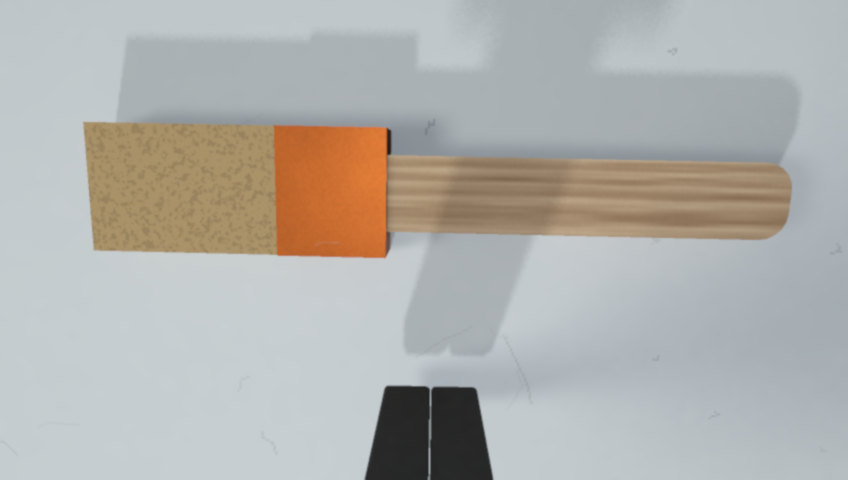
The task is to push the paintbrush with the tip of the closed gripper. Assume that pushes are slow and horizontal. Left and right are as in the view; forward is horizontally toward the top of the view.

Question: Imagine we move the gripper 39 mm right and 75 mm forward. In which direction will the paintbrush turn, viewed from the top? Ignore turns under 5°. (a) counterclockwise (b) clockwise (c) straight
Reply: a
